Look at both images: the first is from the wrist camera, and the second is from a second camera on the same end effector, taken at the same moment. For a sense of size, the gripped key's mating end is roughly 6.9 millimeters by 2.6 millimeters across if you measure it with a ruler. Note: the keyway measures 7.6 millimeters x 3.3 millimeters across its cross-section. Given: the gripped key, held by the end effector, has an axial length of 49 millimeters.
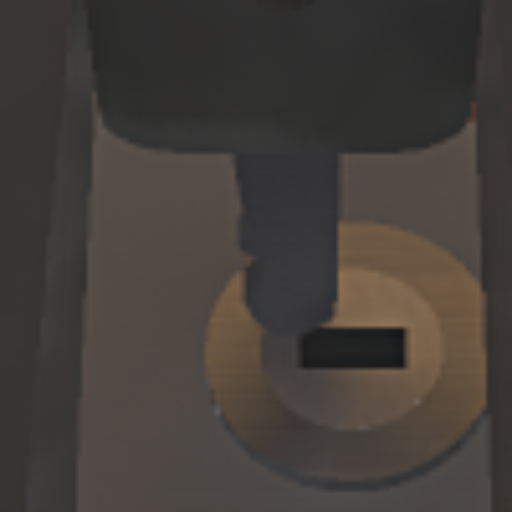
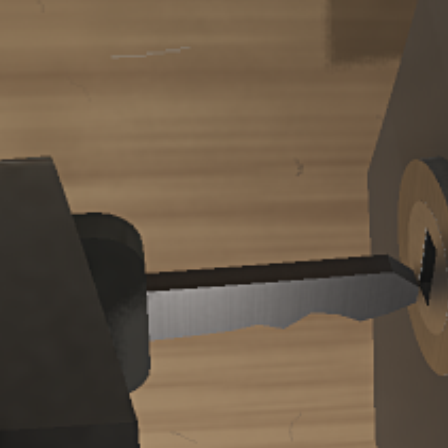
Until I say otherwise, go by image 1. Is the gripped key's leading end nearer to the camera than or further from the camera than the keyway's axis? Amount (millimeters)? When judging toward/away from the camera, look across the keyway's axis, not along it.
further, 2.6 mm
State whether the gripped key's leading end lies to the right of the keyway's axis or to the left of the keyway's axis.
left
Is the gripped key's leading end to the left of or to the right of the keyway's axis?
left
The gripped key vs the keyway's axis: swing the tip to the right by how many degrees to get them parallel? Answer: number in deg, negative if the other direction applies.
3
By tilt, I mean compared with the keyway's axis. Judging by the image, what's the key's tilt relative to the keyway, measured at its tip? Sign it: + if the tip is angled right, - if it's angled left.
-3°
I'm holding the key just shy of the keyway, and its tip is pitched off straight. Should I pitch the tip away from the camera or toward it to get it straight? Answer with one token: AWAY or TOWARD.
AWAY
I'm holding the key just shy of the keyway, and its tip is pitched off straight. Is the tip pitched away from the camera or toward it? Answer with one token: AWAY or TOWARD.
TOWARD
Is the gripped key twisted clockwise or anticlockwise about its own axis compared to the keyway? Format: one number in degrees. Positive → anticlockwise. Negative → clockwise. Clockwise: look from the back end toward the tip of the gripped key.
1
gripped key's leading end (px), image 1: (287, 320)
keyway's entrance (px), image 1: (351, 348)
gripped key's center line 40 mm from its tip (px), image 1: (284, 11)
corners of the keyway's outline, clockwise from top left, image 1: (298, 327), (405, 327), (406, 368), (297, 369)
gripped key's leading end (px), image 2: (414, 286)
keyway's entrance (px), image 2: (427, 267)
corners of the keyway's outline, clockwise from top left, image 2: (426, 226), (437, 250), (428, 307), (419, 283)
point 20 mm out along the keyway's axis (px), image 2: (222, 296)
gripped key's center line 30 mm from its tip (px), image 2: (115, 310)
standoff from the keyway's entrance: 0.2 mm
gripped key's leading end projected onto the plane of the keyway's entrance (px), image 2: (416, 285)
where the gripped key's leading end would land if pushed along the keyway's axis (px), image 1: (287, 321)
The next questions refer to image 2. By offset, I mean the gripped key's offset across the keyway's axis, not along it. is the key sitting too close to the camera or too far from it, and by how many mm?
too far from the camera, 4.9 mm
